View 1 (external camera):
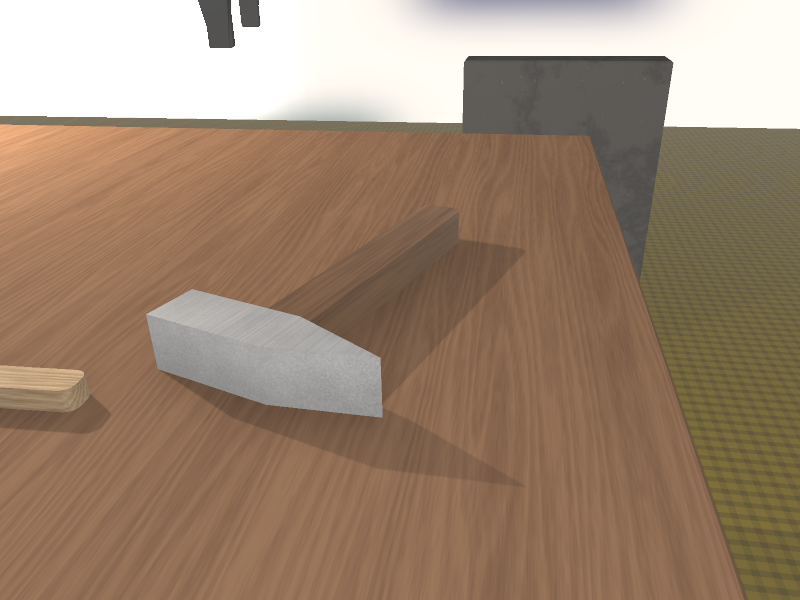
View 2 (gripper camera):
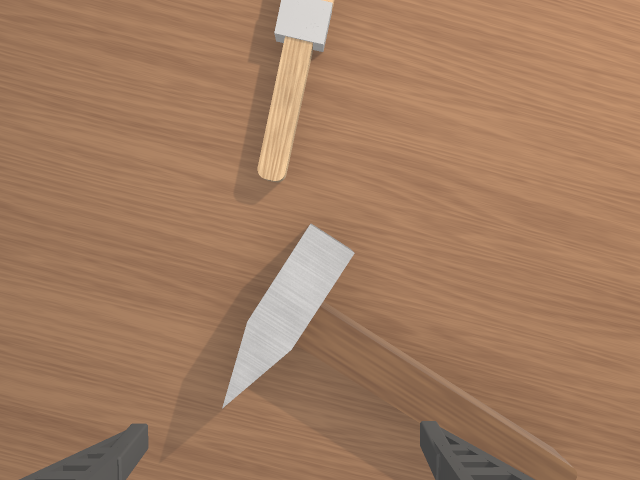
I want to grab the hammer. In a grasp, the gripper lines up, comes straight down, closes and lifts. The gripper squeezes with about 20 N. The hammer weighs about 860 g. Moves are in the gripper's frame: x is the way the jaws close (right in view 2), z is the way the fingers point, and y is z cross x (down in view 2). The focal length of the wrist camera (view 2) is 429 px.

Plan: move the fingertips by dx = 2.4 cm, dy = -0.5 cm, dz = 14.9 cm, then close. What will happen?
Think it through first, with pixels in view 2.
Open fingertips: (273, 311) and (401, 310)
Their height above the table: 1.1 cm
Way in: a finger hits the hammer at (262, 313).
Answer: A finger hits the hammer on the way in.
